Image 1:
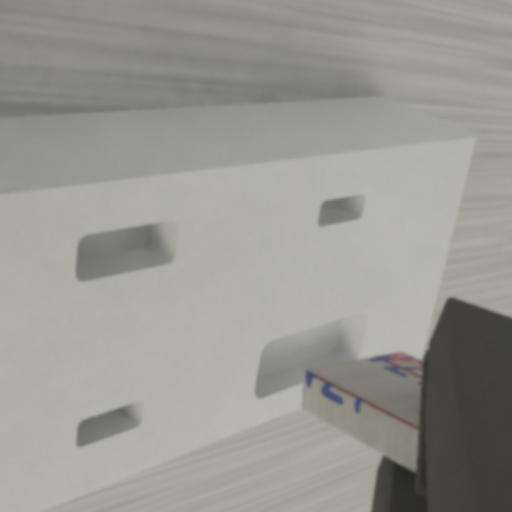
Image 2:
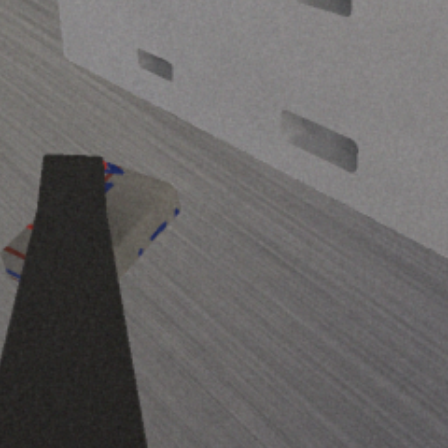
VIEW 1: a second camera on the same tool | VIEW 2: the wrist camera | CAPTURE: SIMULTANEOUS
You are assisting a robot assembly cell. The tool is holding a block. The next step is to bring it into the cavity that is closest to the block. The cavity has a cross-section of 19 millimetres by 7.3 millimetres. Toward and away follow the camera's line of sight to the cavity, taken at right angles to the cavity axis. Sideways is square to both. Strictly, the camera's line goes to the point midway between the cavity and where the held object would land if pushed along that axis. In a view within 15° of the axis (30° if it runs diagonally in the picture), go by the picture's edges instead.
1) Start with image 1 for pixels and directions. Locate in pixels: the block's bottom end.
(355, 380)
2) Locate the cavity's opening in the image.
(129, 250)
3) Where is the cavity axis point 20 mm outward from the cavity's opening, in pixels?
(228, 303)
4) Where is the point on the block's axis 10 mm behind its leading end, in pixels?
(400, 403)
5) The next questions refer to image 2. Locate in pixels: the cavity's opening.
(317, 140)
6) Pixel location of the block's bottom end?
(137, 184)
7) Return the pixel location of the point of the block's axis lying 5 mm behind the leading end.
(120, 201)
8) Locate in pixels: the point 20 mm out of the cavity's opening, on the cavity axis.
(242, 177)
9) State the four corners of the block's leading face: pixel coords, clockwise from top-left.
(94, 156), (176, 184), (182, 213), (101, 183)
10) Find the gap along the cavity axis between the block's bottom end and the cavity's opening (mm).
40.0 mm
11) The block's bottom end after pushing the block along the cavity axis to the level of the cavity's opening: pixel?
(296, 110)
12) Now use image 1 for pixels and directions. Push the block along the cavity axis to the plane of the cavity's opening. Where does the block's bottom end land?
(154, 271)
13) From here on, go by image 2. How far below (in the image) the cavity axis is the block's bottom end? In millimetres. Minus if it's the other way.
-7.0
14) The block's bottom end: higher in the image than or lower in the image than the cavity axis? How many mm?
Higher, 7.0 mm
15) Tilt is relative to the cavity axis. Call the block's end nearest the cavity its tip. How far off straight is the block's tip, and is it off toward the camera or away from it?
4.6°, away from the camera
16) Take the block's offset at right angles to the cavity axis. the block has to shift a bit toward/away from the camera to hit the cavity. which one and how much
toward, 1.3 mm
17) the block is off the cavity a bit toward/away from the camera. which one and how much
away, 1.3 mm
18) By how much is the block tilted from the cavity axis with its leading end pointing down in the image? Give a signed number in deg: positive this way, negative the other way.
-17.6
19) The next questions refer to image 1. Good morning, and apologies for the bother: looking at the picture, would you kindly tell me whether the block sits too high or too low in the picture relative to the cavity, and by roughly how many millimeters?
Too low, by 1.0 mm
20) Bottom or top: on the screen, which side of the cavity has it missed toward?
bottom
